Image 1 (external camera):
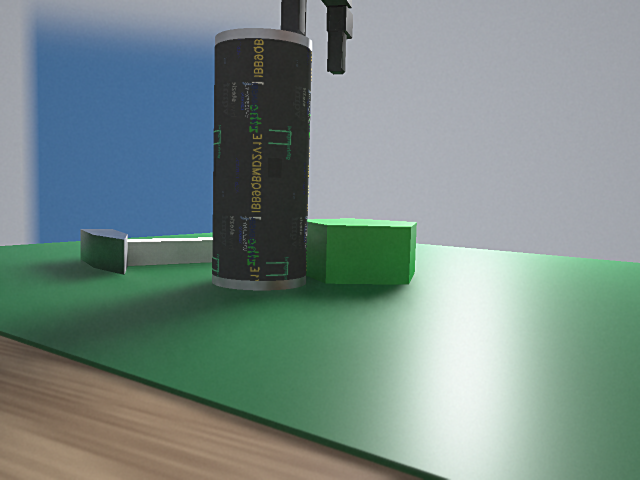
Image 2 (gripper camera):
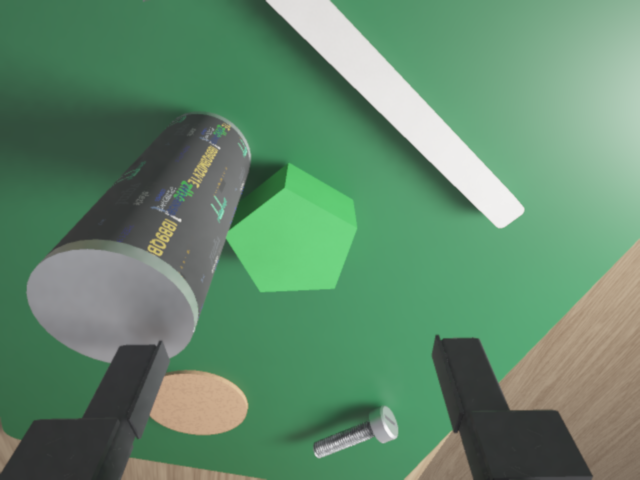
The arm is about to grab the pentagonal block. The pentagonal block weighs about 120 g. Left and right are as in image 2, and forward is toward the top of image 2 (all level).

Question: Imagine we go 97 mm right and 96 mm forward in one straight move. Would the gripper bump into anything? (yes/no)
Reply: no
